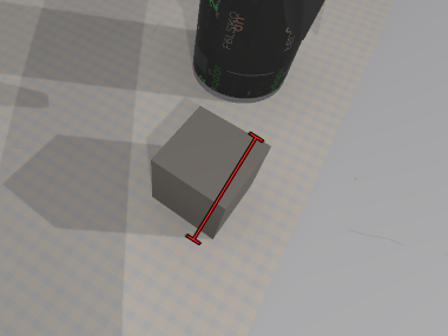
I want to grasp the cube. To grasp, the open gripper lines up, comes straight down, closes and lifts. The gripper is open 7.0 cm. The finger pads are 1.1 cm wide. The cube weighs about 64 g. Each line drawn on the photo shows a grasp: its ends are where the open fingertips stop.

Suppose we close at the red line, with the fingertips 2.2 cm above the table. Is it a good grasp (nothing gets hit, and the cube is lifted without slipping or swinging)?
Yes
